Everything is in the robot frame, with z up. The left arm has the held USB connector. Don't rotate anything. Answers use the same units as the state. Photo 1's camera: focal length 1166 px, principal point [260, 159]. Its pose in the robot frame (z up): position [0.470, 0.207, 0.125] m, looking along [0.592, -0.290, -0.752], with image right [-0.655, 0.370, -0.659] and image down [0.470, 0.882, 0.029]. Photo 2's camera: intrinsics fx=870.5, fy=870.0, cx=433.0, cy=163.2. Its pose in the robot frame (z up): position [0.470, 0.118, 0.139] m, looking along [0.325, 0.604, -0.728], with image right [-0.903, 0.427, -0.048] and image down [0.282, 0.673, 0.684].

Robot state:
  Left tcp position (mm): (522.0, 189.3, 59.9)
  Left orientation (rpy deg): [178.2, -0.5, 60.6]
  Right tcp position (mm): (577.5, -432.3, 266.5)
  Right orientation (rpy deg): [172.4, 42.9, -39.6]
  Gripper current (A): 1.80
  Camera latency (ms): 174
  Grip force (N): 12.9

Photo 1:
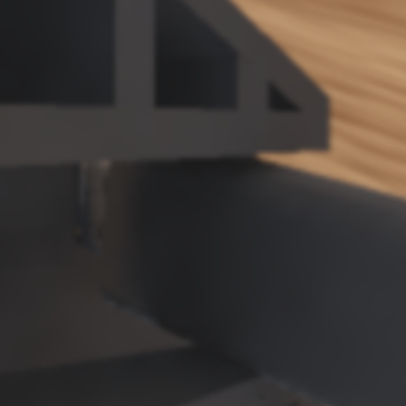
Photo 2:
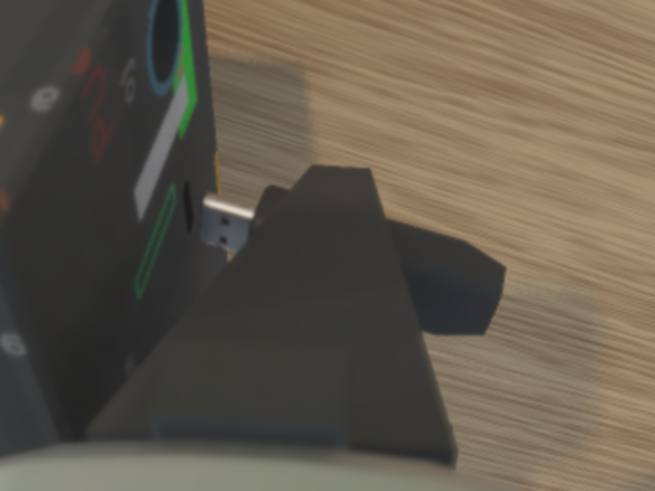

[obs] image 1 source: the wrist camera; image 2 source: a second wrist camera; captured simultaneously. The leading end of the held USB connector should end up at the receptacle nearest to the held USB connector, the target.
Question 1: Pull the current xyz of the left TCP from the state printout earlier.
(522.0, 189.3, 59.9)

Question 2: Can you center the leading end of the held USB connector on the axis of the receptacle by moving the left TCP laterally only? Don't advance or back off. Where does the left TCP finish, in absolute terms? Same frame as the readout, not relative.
(521.9, 189.2, 58.6)
